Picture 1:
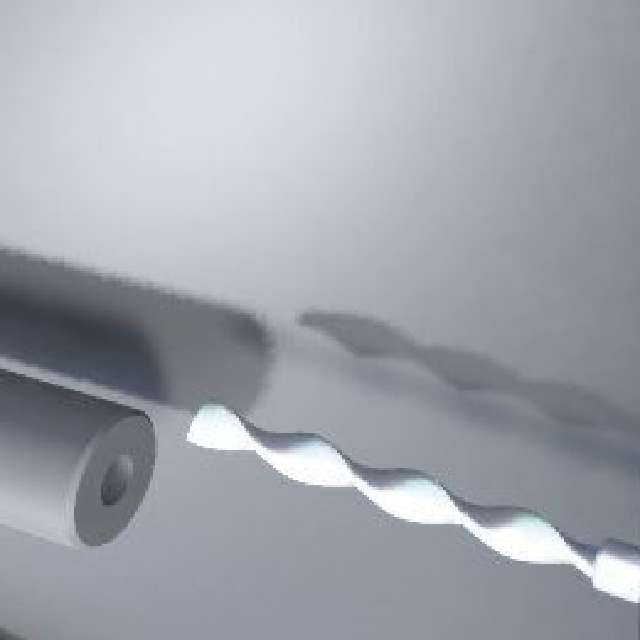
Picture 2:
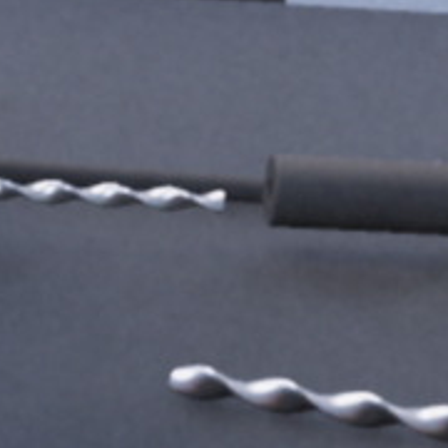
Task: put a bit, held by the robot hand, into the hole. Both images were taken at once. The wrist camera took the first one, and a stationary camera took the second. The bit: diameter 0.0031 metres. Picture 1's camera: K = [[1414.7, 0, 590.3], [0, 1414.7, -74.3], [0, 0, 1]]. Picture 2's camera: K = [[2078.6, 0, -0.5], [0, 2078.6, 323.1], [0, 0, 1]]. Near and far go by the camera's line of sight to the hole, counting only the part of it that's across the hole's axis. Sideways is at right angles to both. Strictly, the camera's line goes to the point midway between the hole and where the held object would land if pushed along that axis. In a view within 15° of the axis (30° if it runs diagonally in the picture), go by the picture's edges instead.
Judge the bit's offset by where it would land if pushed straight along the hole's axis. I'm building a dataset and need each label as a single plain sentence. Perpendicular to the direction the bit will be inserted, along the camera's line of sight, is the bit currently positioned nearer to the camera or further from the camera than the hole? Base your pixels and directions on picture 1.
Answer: It is positioned nearer to the camera.
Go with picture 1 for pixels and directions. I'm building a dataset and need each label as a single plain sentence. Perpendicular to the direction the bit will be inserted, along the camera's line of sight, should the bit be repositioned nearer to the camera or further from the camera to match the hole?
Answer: It should be repositioned further from the camera.
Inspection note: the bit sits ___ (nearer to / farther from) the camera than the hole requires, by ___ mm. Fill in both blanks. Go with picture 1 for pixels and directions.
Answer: Nearer to, 5 mm
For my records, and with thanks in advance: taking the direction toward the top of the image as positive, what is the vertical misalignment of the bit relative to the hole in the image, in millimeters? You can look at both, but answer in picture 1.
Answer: +5 mm
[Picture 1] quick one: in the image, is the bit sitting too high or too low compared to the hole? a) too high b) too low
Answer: a
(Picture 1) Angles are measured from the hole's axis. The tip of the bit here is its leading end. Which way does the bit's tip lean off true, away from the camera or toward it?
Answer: Toward
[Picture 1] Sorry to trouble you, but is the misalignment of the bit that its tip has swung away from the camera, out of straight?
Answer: No
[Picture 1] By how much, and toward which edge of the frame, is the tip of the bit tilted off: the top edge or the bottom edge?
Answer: 3° toward the top edge
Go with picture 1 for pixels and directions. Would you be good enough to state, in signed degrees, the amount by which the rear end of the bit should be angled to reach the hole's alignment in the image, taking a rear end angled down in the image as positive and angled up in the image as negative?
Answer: -3°
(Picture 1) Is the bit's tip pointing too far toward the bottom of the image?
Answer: No
